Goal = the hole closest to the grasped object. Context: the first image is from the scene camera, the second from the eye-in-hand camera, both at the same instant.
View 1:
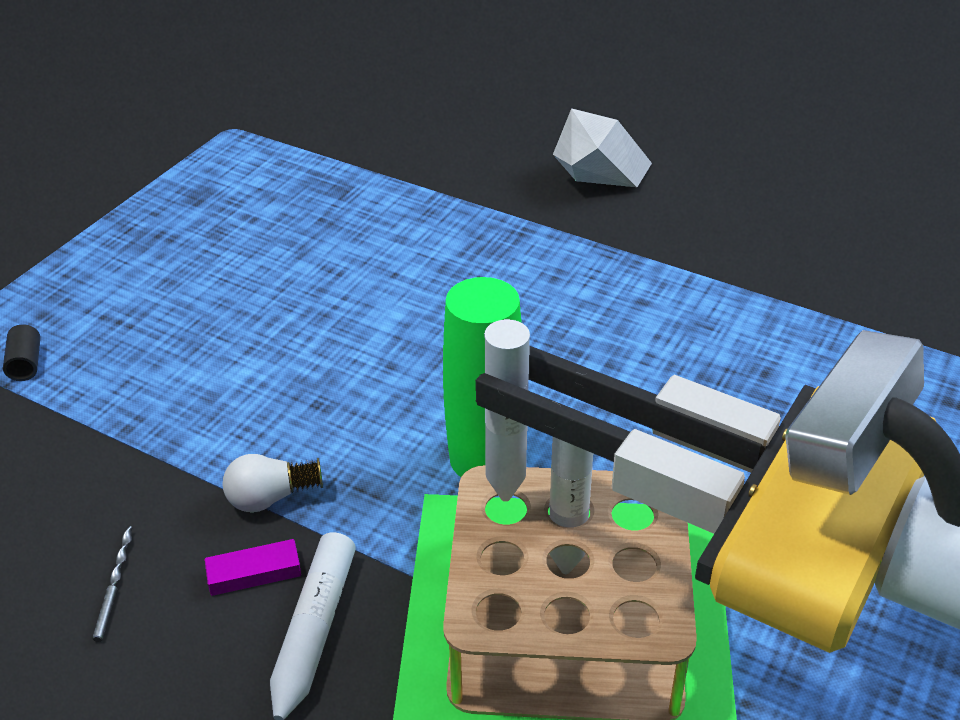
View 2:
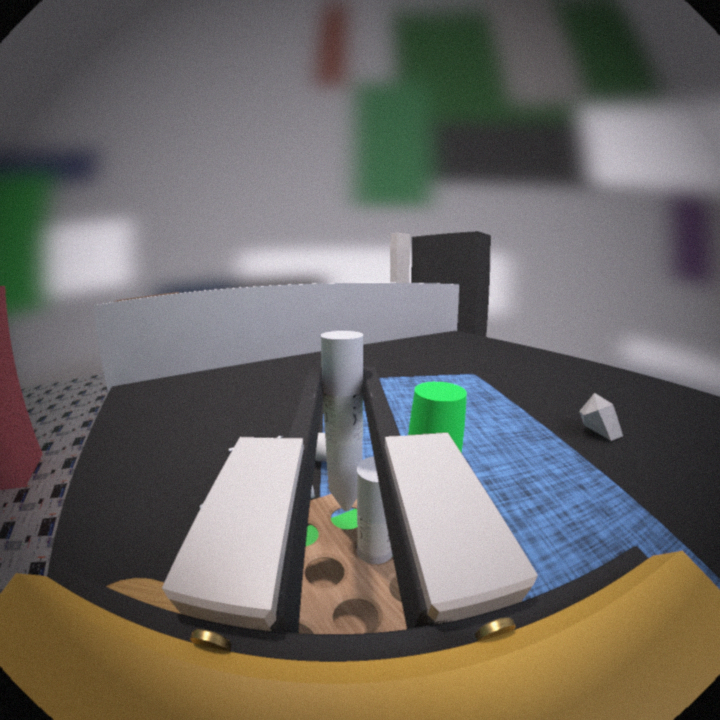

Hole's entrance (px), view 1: (505, 506)
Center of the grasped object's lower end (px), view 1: (505, 497)
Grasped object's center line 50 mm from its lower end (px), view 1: (506, 421)
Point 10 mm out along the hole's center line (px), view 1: (506, 492)
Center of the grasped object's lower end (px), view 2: (346, 508)
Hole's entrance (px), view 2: (347, 515)
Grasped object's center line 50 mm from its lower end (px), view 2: (343, 435)
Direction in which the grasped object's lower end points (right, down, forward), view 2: [0.00, 0.97, 0.26]
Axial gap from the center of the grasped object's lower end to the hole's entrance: 0.7 cm
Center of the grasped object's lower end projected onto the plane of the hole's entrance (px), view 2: (346, 516)
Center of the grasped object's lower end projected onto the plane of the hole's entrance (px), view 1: (505, 507)
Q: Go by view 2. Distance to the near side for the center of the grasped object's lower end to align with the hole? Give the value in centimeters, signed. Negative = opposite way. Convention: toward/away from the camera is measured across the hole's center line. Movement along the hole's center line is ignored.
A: 0.0
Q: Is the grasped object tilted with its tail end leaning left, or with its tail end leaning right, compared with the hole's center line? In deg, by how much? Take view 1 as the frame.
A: Right, 0.2 deg
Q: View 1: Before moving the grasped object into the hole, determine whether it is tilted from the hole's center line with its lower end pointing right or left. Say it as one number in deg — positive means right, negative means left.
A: -0.2
